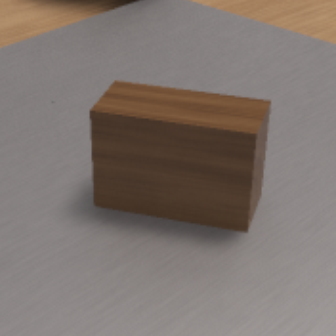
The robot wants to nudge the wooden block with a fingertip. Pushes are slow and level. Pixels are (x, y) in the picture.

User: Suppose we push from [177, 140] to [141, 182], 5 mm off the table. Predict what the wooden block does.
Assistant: It slides, and turns counterclockwise by about 30° (seen from above).
